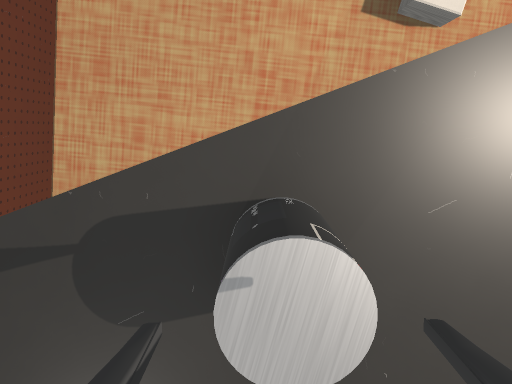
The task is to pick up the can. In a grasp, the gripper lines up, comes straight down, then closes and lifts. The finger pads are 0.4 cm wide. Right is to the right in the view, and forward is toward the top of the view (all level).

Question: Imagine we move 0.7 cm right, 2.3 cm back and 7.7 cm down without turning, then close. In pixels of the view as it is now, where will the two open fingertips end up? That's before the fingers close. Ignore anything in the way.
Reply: (213, 297) and (373, 295)

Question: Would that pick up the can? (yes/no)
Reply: yes

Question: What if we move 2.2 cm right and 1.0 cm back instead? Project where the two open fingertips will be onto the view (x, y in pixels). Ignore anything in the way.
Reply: (235, 357) and (494, 354)

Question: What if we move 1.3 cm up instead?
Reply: (151, 350) and (442, 346)

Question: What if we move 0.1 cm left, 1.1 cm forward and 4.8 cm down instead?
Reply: (184, 247) and (376, 244)
